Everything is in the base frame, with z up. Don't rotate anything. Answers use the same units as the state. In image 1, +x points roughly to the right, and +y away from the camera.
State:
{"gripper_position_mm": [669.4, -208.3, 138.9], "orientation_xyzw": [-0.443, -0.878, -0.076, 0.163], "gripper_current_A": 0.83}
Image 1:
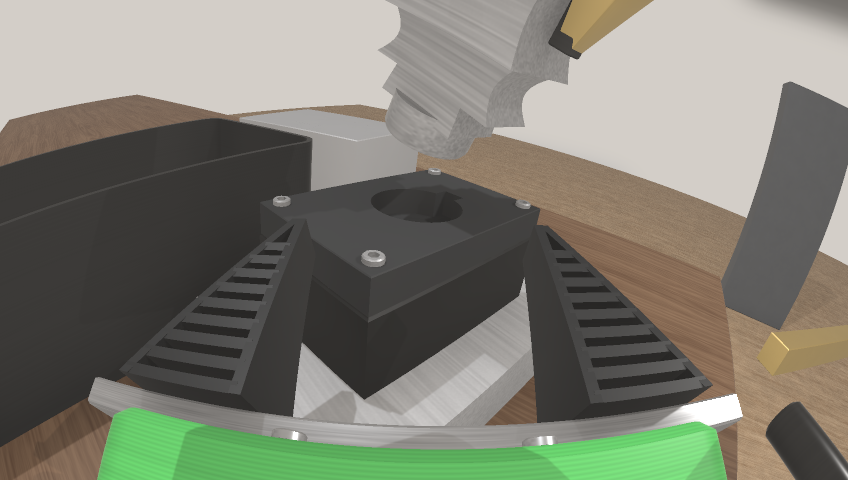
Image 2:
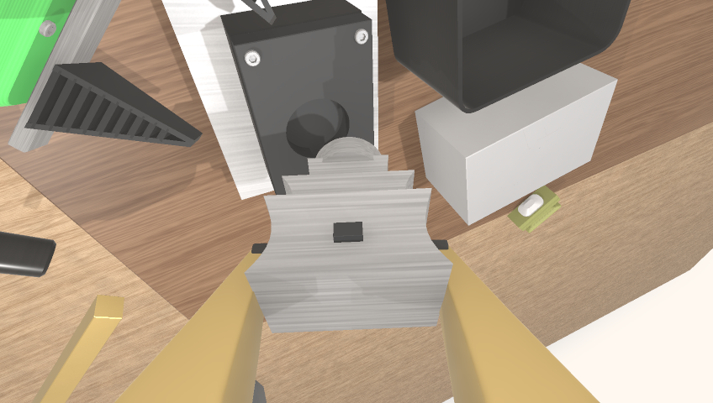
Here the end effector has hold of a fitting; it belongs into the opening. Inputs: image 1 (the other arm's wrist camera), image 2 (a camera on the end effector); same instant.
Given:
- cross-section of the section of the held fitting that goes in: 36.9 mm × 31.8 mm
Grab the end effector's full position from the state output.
[669.4, -208.3, 138.9]
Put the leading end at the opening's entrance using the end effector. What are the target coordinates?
[667.7, -218.2, 116.1]
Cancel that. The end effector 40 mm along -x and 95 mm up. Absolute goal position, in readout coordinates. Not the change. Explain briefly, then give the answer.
Now at [669.4, -208.3, 138.9]
Move by [-40.0, 0.0, 95.0]
x: 669.4 - 40.0 = 629.4
y: -208.3 + 0.0 = -208.3
z: 138.9 + 95.0 = 233.9
=> [629.4, -208.3, 233.9]
